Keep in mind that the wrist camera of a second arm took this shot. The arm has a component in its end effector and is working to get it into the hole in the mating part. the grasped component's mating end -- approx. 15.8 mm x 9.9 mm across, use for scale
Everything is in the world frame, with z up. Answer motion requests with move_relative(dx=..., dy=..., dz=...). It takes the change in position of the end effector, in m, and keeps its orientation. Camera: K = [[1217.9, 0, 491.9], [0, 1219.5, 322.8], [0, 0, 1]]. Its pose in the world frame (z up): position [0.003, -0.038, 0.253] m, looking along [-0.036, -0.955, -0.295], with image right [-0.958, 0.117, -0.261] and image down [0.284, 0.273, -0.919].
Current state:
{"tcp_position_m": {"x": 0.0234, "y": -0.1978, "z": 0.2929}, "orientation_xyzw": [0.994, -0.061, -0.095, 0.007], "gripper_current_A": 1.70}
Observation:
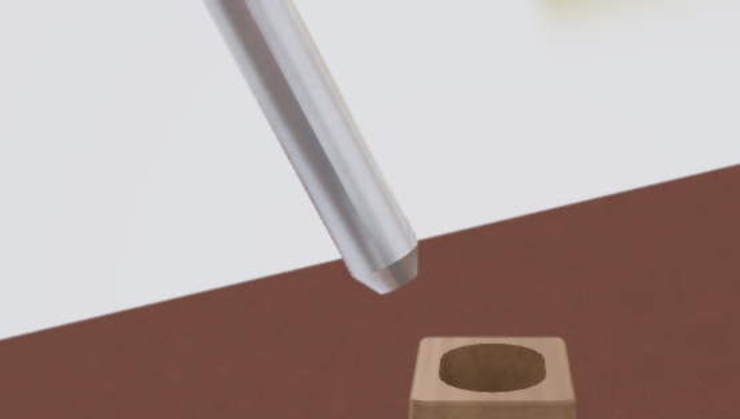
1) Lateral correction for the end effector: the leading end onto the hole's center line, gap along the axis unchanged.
move_relative(dx=-0.0124, dy=0.0007, dz=-0.0034)
